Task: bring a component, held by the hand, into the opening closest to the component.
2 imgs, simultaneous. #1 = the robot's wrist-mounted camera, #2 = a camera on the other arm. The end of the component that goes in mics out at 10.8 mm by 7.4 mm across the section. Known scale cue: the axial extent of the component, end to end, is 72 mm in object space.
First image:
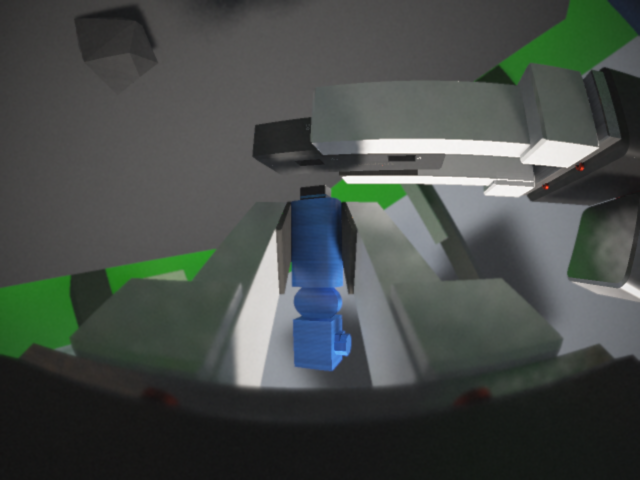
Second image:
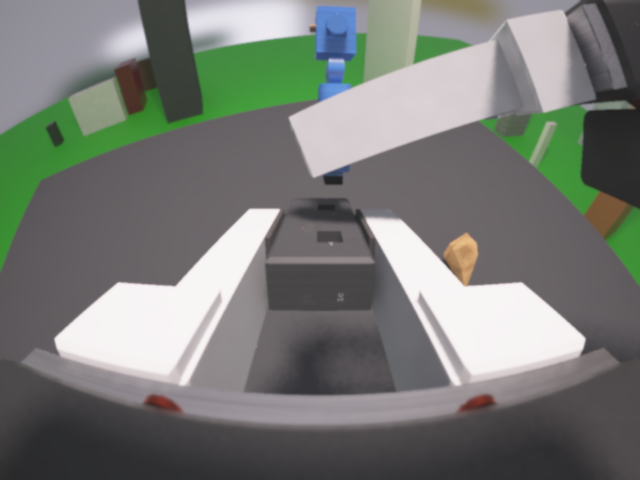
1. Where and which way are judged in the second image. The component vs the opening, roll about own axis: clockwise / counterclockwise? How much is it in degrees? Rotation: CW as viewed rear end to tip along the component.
counterclockwise, 2°
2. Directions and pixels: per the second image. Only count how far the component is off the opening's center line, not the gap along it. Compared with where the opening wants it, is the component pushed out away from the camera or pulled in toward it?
Pulled in
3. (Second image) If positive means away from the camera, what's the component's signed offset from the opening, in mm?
-3.6 mm
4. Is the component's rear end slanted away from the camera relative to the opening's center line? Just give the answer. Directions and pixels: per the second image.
no
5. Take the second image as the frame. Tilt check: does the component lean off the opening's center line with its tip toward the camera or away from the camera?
away
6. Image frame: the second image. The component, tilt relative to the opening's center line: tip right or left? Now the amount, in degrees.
left, 1°
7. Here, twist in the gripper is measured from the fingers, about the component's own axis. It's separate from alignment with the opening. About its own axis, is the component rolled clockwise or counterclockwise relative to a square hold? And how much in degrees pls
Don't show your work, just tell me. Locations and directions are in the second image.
counterclockwise, 20°
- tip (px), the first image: (315, 187)
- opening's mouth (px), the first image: (309, 162)
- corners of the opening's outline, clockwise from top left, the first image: (294, 161), (319, 159), (325, 164), (300, 166)
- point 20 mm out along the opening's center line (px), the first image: (308, 208)
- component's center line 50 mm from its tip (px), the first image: (317, 311)
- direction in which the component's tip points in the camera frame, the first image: [-0.02, -1.00, 0.07]
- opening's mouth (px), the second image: (326, 207)
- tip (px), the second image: (332, 182)
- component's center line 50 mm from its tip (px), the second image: (334, 62)
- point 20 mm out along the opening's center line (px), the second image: (327, 162)
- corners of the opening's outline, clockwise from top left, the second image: (318, 204), (335, 204), (336, 210), (317, 210)
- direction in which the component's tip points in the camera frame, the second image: [-0.01, 0.92, 0.38]
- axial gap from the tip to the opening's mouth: 0.0118 m
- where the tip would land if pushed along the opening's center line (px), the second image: (332, 209)
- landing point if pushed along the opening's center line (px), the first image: (316, 160)
